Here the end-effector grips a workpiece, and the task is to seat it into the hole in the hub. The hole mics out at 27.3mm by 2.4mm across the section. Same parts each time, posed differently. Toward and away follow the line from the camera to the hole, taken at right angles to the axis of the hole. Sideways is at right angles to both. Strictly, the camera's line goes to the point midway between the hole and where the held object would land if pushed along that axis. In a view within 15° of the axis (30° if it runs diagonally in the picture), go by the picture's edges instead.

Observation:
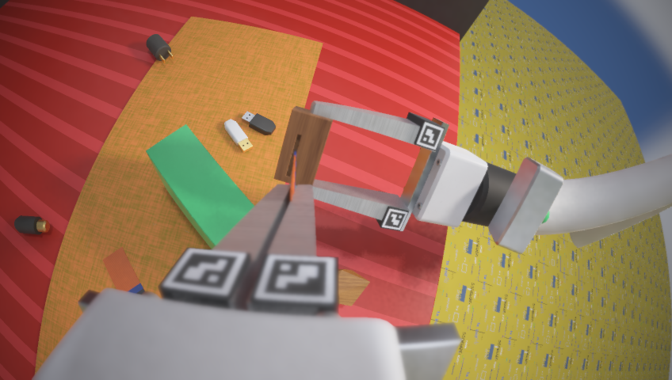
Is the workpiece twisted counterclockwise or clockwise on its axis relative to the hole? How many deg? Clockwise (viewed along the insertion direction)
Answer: counterclockwise, 12.6 degrees

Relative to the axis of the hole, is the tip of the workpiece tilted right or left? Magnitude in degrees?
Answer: left, 6.3 degrees

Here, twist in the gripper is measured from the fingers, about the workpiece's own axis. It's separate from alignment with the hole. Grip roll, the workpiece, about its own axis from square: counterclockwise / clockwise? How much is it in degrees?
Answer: clockwise, 3.2 degrees

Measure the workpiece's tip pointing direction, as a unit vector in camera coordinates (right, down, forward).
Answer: [-0.09, -0.42, 0.90]

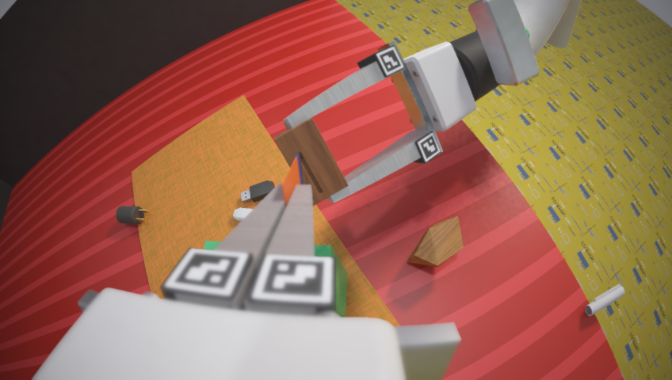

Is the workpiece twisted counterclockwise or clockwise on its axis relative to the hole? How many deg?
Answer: clockwise, 22.5 degrees

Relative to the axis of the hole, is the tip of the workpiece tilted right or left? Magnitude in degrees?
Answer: right, 12.0 degrees

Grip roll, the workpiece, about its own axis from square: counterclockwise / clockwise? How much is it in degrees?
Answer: counterclockwise, 6.5 degrees

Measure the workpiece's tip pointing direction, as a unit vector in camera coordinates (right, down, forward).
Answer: [0.00, -0.36, 0.93]

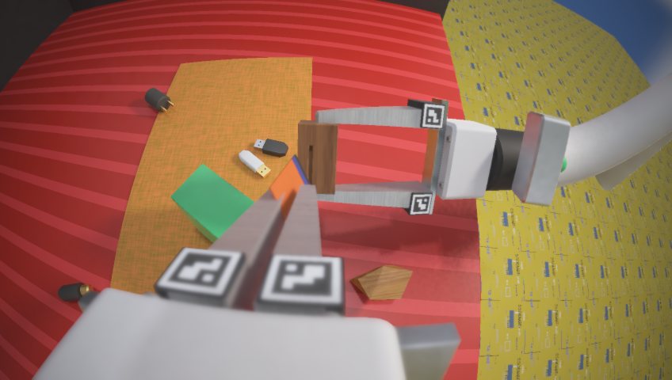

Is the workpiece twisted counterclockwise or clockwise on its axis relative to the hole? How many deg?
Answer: counterclockwise, 26.6 degrees

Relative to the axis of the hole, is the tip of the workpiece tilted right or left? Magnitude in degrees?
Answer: right, 3.1 degrees

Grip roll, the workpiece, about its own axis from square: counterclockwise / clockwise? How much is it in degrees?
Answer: counterclockwise, 25.5 degrees

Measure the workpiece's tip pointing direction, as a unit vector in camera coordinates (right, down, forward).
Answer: [0.06, -0.36, 0.93]

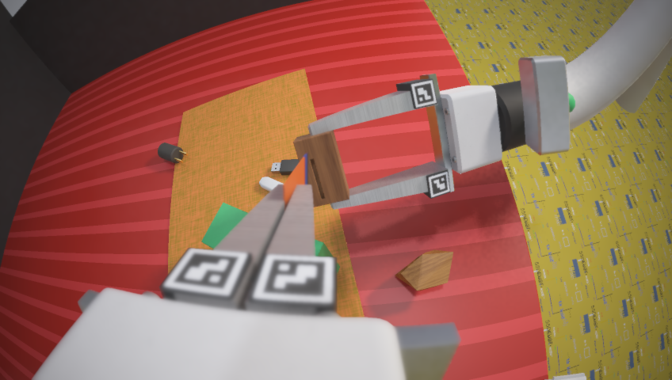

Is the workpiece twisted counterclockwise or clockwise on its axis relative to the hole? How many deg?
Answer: clockwise, 16.3 degrees

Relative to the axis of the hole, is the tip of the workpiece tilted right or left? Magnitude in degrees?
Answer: right, 2.8 degrees

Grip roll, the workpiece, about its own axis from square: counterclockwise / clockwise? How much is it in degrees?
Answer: 0.0 degrees

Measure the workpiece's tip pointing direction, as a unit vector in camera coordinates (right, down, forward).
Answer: [0.08, -0.36, 0.93]

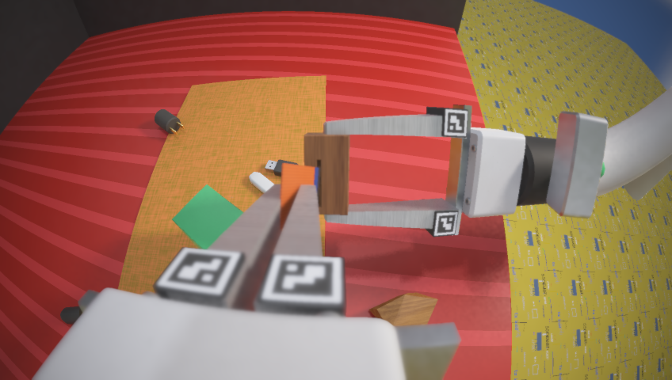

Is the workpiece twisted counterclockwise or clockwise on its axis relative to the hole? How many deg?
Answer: clockwise, 1.5 degrees

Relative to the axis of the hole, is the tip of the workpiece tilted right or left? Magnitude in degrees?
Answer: right, 14.2 degrees

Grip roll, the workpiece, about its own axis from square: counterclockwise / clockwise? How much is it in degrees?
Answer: clockwise, 2.2 degrees

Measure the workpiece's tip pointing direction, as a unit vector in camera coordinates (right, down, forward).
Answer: [0.22, -0.03, 0.97]

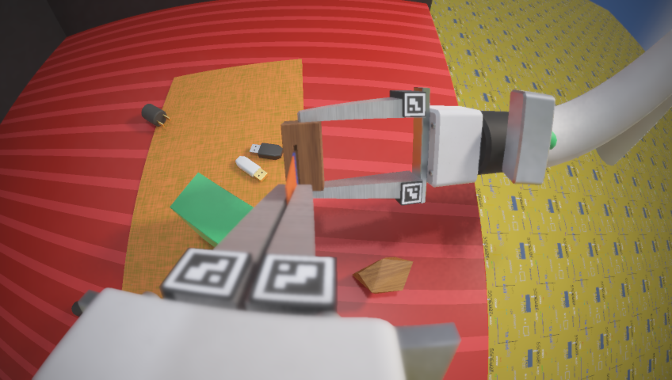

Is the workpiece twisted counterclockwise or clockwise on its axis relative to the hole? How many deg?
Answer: counterclockwise, 0.6 degrees

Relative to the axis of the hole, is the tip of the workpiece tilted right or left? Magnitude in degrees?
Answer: left, 4.4 degrees

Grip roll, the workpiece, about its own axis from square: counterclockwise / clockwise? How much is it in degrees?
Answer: counterclockwise, 4.6 degrees

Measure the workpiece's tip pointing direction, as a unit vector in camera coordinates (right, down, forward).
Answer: [-0.07, -0.39, 0.92]

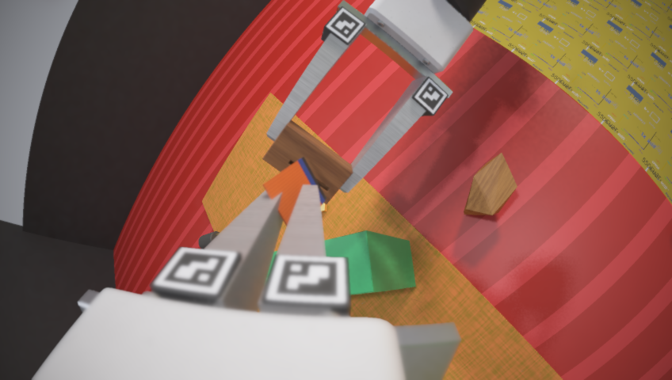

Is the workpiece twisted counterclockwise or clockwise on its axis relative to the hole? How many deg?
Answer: clockwise, 23.3 degrees

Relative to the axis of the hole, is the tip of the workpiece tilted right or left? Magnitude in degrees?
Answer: right, 11.7 degrees

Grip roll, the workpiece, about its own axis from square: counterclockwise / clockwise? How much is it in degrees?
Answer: counterclockwise, 30.3 degrees

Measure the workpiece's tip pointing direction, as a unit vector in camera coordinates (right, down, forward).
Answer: [0.20, -0.31, 0.93]

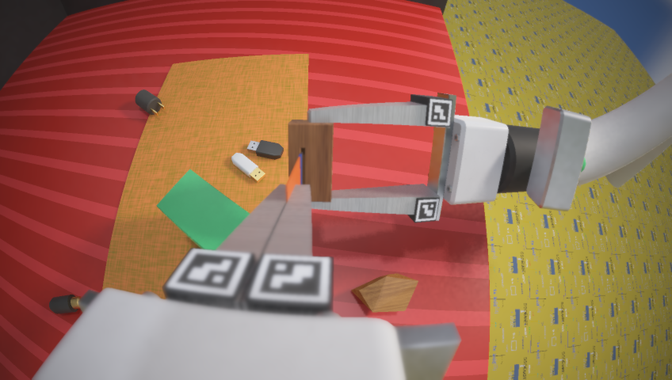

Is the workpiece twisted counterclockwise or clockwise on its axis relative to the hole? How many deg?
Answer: 0.0 degrees

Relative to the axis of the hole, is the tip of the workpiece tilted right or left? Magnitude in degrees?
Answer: 0.0 degrees

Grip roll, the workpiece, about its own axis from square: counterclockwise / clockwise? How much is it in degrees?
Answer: 0.0 degrees

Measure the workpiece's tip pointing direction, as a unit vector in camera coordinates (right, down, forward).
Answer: [0.00, -0.36, 0.93]
